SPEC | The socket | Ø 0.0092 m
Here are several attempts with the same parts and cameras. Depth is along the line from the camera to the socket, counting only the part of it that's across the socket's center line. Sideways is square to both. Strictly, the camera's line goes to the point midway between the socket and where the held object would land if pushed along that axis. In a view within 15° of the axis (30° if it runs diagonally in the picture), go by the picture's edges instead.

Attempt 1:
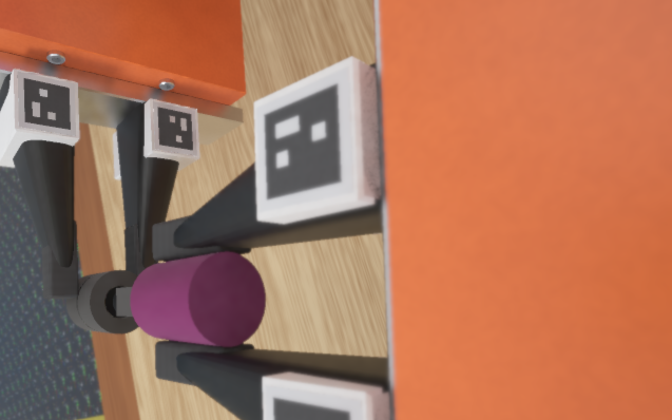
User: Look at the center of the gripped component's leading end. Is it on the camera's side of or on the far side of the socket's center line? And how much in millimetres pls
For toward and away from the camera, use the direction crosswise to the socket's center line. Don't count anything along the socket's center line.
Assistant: 0 mm
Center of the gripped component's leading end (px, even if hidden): (125, 301)
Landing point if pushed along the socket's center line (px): (121, 301)

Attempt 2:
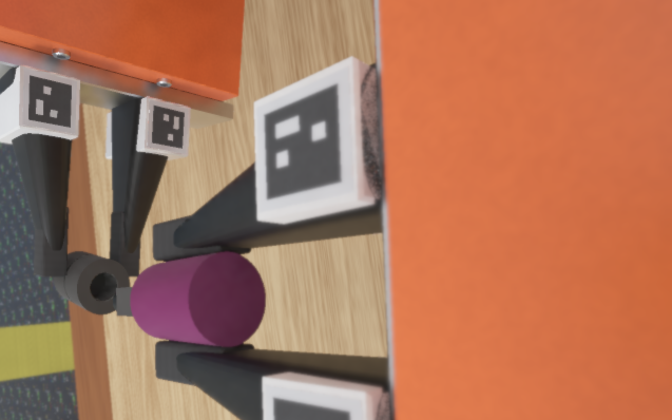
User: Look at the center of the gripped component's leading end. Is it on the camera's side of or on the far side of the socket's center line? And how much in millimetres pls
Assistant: Camera's side, 3 mm
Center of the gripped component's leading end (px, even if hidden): (125, 301)
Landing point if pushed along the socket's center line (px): (93, 287)

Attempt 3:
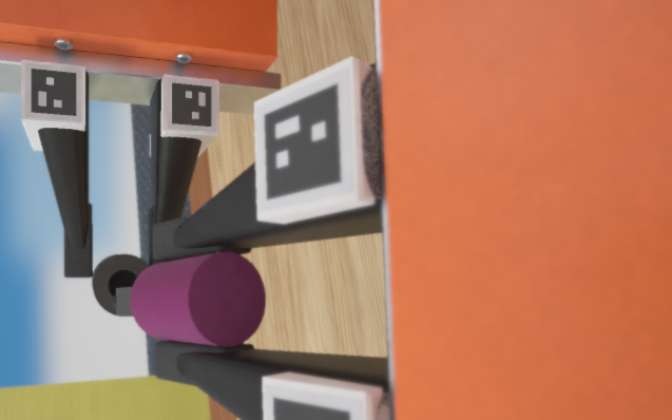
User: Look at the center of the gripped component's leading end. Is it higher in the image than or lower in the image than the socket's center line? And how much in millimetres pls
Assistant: Lower, 4 mm
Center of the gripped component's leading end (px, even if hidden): (125, 301)
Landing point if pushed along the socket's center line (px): (124, 299)

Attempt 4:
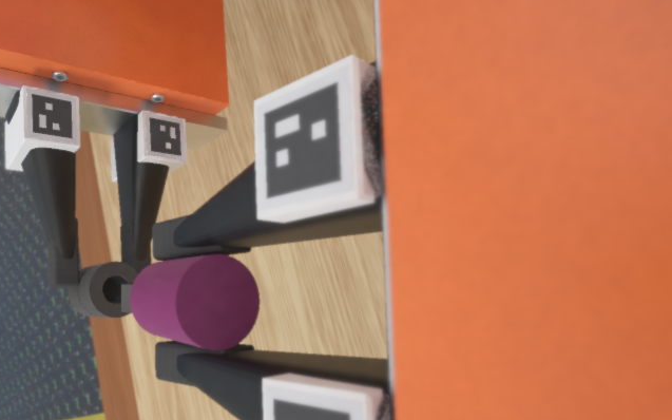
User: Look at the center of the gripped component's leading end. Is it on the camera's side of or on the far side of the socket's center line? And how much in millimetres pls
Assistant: Camera's side, 4 mm
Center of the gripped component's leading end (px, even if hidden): (134, 296)
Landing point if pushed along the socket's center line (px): (106, 298)

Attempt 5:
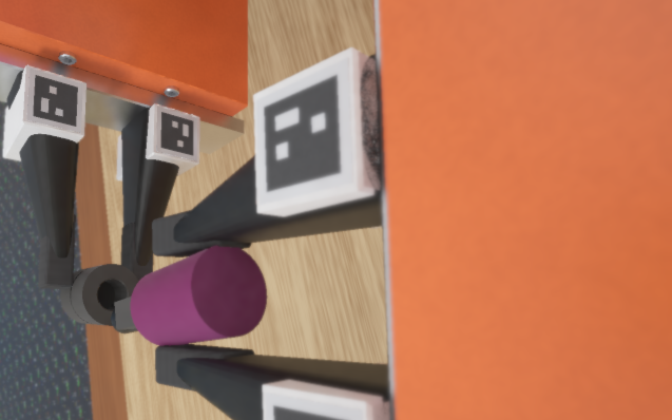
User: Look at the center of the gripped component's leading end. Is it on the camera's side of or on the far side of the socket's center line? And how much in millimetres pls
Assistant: 0 mm
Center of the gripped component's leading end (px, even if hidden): (124, 319)
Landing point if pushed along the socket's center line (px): (112, 318)

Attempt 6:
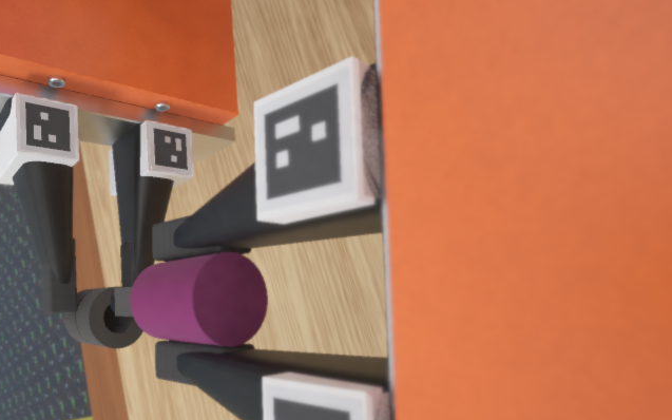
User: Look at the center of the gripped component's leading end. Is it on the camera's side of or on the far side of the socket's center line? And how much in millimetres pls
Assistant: Camera's side, 3 mm
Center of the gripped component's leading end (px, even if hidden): (123, 301)
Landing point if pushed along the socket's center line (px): (110, 302)

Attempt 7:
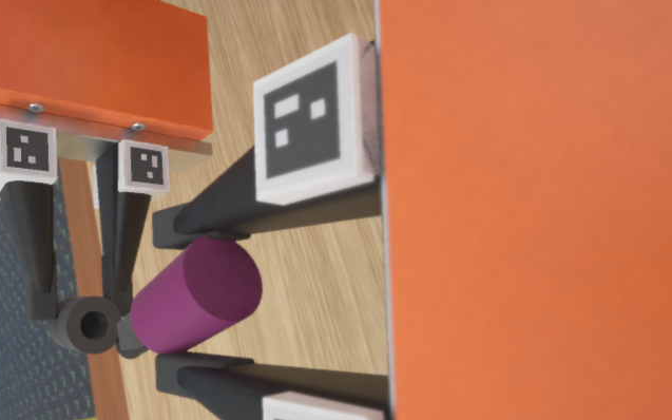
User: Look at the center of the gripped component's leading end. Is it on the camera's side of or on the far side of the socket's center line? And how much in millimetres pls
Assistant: Far side, 2 mm
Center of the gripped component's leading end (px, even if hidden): (128, 345)
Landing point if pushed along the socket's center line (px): (99, 340)
